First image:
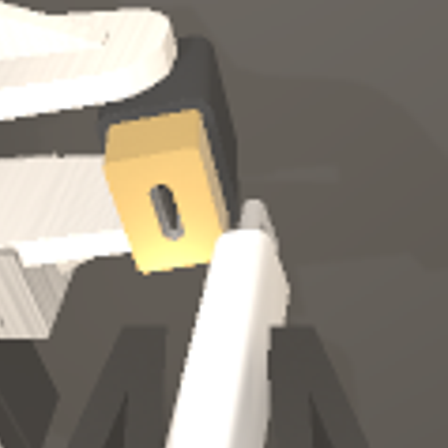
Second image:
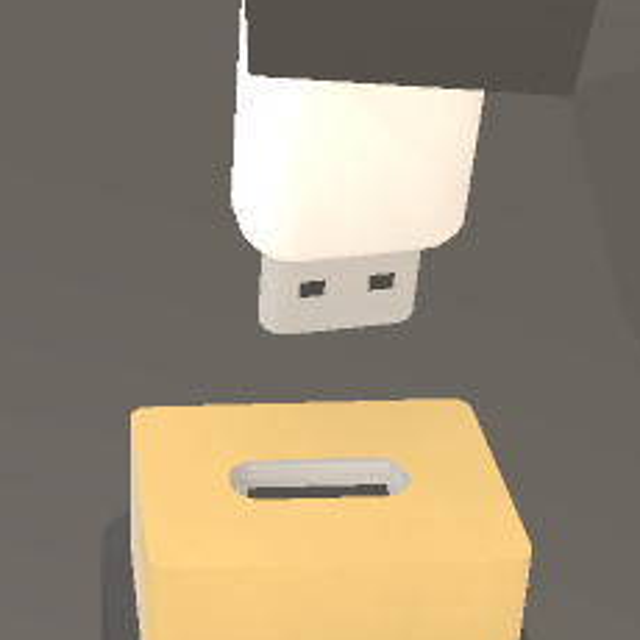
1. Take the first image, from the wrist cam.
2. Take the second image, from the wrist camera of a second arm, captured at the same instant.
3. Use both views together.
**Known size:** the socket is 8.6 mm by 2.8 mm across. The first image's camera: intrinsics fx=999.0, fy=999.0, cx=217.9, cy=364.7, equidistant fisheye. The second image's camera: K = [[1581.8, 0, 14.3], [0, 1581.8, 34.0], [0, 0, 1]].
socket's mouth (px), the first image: (167, 213)
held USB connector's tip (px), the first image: (261, 225)
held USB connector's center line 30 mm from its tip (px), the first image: (221, 424)
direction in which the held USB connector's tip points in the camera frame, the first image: [0.16, -0.74, 0.65]
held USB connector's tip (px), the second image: (334, 315)
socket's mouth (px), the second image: (319, 477)
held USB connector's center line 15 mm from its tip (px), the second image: (359, 87)
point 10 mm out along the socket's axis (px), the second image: (330, 301)
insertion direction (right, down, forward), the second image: [0.03, 0.91, 0.41]
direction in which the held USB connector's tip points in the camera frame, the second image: [0.04, 0.83, 0.56]
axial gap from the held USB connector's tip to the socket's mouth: 2 mm
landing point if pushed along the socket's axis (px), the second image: (333, 342)
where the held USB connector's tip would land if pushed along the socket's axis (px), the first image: (261, 215)

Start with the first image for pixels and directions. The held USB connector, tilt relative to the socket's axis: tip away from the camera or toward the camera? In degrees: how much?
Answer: toward, 1 degree

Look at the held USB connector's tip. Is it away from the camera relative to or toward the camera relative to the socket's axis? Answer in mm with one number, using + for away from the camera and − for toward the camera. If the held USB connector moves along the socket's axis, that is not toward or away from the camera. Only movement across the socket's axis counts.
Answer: 0

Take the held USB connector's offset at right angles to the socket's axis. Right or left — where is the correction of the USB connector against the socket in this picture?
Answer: Left

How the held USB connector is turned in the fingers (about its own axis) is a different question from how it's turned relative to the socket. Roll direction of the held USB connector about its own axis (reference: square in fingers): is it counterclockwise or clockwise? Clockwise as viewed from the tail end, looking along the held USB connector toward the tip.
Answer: counterclockwise

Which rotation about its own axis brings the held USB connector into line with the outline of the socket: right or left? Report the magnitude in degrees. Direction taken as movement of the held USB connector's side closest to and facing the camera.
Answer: right, 6 degrees

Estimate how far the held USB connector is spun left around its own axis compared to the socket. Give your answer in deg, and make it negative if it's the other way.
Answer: 6
